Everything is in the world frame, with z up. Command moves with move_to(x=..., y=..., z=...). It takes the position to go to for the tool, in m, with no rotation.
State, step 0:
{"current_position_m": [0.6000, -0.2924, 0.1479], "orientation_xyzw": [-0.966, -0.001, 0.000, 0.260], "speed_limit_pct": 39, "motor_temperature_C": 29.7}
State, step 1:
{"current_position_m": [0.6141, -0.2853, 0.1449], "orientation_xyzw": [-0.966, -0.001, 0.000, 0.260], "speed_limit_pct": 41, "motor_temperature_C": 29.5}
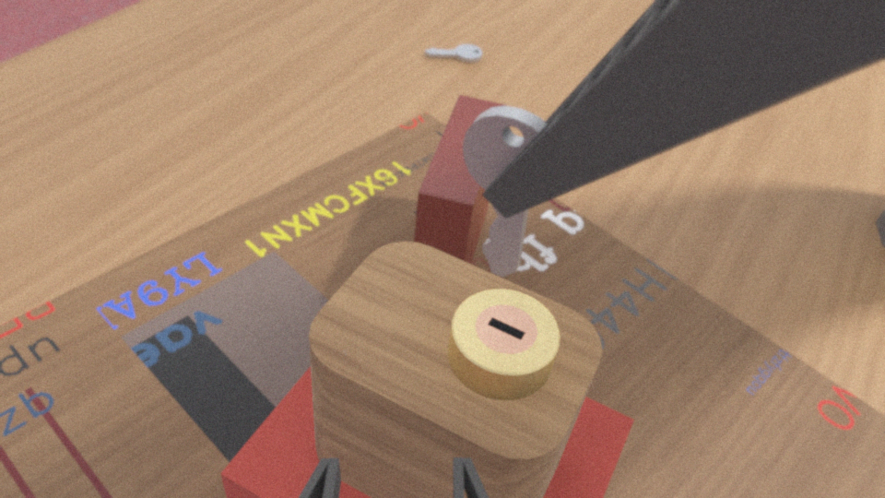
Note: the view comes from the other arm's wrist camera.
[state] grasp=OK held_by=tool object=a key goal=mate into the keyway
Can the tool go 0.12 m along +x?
move_to(x=0.7341, y=-0.2853, z=0.1449)
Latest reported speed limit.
41%
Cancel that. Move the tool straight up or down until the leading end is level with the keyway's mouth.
move_to(x=0.6141, y=-0.2853, z=0.1278)
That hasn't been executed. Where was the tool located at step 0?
[0.6000, -0.2924, 0.1479]
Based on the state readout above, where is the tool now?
[0.6141, -0.2853, 0.1449]
